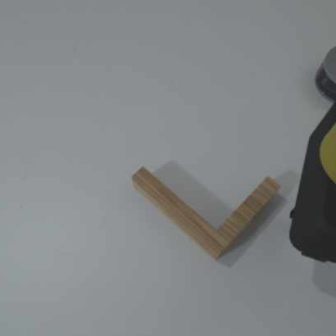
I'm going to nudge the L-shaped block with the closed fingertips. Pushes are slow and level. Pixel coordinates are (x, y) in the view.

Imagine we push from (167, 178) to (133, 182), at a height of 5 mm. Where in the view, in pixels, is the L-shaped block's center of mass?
(206, 212)

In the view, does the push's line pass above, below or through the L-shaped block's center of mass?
Above it

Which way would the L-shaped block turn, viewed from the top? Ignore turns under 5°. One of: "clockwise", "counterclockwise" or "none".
counterclockwise
